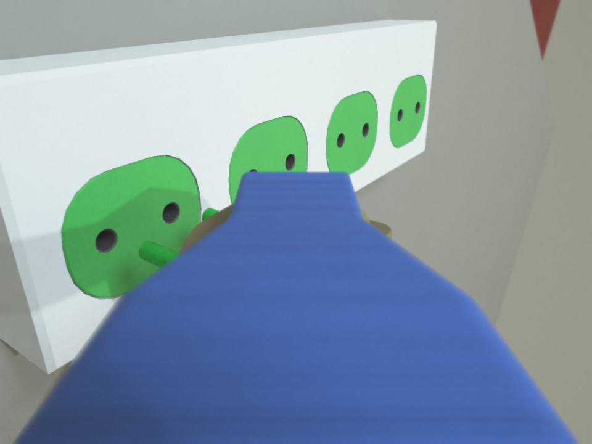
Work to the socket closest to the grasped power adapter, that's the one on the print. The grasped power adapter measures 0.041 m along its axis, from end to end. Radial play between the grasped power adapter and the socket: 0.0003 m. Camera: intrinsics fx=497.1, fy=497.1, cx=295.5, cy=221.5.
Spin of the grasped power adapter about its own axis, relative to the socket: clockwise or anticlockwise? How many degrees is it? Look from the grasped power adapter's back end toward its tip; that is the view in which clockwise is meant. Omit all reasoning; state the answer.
Anticlockwise, 3°
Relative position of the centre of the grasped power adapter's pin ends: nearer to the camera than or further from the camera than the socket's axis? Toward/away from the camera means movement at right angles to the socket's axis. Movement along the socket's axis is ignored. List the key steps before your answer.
Tip at (177, 231), socket at (140, 226)
Gap along the axis ≈ 11.0 mm
Pushed straight in, it lands at (147, 220)
Its miss has a component of 3.7 px further from the camera
Scale that way ≈ 3.24 px/mm
Offset = 3.7 / 3.24 = 1.1 mm
Answer: Further
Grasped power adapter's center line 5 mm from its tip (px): (193, 237)
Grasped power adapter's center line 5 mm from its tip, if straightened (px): (192, 237)
